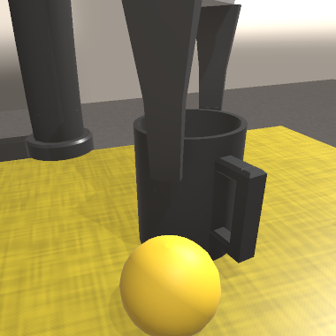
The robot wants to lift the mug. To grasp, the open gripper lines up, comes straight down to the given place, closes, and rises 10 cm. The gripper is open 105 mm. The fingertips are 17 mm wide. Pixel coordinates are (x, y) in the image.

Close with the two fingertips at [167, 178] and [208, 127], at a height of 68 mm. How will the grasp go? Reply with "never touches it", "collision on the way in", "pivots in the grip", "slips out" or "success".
success
